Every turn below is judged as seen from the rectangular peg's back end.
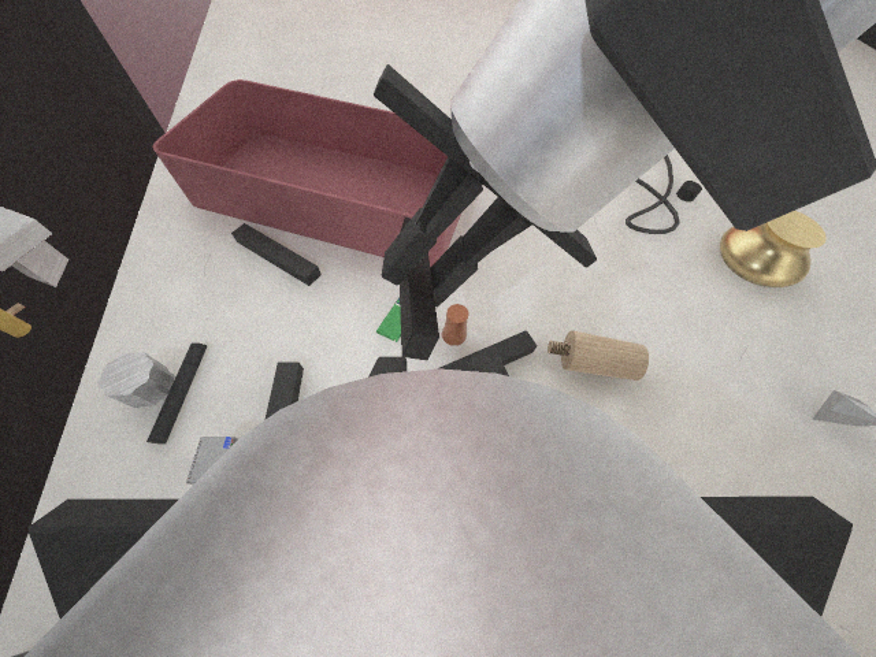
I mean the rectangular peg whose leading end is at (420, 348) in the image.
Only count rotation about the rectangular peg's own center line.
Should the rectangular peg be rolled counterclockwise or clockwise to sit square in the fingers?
counterclockwise
